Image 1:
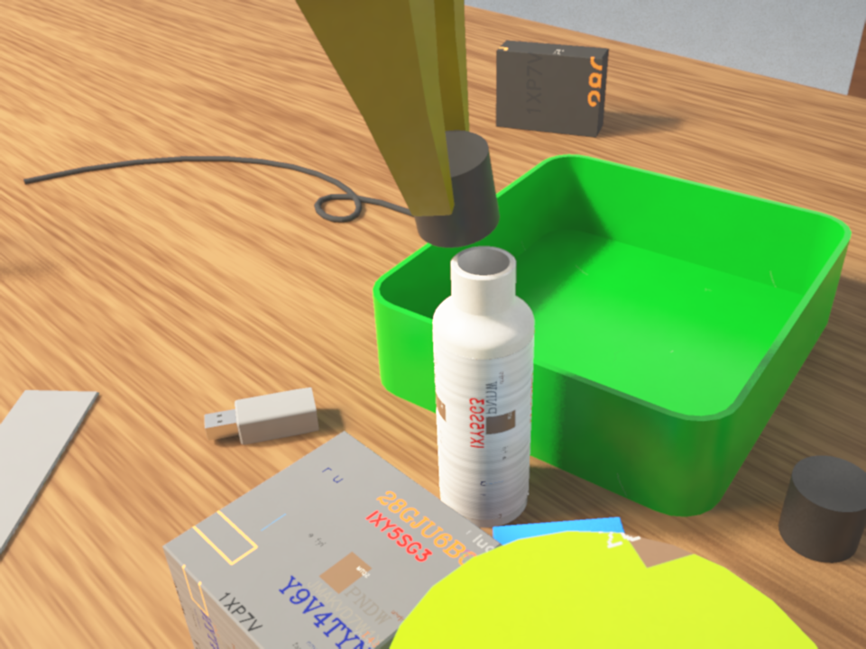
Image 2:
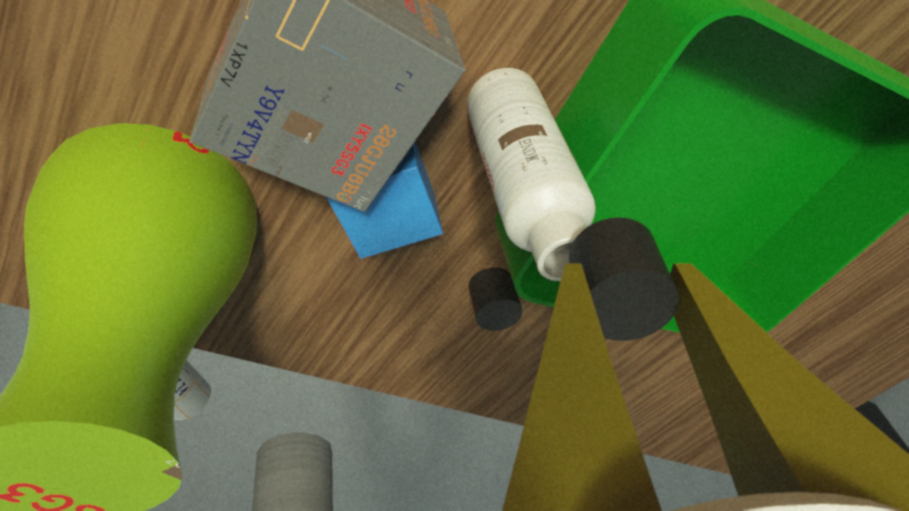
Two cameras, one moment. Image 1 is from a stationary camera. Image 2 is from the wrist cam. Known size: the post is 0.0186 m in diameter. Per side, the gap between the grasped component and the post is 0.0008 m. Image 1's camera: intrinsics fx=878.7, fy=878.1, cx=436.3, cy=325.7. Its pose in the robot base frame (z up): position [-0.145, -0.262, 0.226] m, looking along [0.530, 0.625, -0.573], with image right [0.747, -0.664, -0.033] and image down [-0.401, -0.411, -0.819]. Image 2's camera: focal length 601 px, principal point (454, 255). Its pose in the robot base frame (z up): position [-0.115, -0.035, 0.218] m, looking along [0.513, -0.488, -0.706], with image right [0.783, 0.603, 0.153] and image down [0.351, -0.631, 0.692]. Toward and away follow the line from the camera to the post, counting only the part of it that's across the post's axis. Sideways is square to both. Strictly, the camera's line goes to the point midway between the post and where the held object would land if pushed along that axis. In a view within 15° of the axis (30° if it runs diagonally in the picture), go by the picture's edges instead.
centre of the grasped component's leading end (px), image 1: (458, 222)
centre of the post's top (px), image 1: (483, 261)
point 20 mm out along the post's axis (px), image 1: (483, 199)
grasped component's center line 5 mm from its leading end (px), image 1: (455, 208)
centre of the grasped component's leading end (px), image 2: (611, 252)
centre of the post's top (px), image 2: (567, 260)
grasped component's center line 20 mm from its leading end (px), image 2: (627, 298)
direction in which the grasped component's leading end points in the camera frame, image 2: [0.00, -0.61, 0.79]
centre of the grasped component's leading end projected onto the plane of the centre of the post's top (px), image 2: (603, 235)
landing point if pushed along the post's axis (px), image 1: (458, 243)
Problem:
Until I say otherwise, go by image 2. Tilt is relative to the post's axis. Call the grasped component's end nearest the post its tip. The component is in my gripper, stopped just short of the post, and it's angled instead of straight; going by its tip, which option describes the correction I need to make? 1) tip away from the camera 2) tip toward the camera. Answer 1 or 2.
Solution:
2
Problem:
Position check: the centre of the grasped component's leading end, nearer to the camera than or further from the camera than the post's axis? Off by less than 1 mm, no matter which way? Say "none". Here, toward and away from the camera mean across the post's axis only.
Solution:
nearer
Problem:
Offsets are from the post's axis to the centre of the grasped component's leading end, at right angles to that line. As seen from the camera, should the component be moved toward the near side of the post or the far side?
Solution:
far
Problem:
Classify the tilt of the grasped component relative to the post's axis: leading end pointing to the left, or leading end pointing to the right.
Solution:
right
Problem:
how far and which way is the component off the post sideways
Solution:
13 mm right
